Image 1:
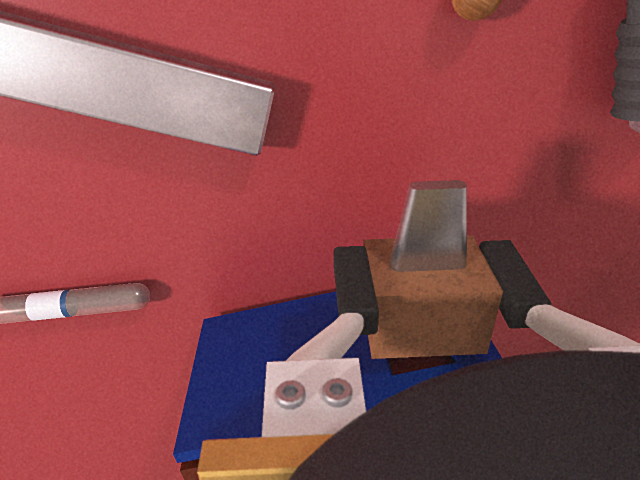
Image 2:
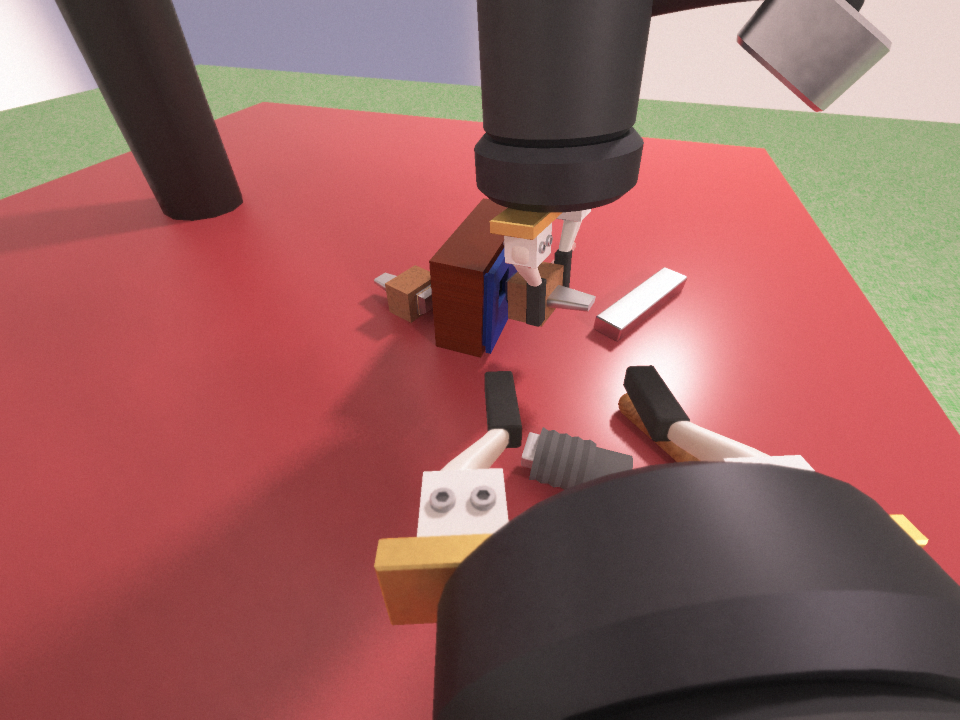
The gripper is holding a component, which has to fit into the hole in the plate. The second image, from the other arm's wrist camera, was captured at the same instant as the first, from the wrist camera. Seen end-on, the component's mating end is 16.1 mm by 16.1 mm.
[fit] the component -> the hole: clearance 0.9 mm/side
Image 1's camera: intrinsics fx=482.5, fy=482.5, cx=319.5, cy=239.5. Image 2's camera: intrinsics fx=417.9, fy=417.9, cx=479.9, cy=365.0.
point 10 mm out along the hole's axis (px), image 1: (412, 319)
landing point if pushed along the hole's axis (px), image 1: (419, 349)
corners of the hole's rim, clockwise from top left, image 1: (380, 333), (437, 321), (456, 360), (392, 373)
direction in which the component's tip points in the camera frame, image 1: [0.02, 0.83, 0.56]
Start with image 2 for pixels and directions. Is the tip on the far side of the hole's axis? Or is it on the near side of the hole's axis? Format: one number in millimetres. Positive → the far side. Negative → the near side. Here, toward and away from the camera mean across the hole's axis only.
-1.4
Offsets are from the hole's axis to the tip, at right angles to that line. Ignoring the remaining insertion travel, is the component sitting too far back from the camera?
No.
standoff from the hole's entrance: 3.7 mm
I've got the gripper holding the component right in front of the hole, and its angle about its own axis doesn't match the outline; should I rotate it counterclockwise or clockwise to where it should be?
Rotate it 3° counterclockwise.
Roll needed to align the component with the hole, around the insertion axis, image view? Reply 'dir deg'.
ccw 3
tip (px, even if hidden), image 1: (418, 339)
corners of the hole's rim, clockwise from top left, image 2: (508, 266), (507, 291), (498, 307), (499, 282)
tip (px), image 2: (509, 286)
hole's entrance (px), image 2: (503, 287)
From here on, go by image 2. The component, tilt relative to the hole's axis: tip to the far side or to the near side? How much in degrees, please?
far side, 11°
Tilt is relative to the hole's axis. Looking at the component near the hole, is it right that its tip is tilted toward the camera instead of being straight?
No
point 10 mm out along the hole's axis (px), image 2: (519, 290)
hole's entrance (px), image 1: (416, 346)
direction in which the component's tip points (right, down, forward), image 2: [-0.87, -0.27, 0.41]
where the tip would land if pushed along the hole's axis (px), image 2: (503, 285)
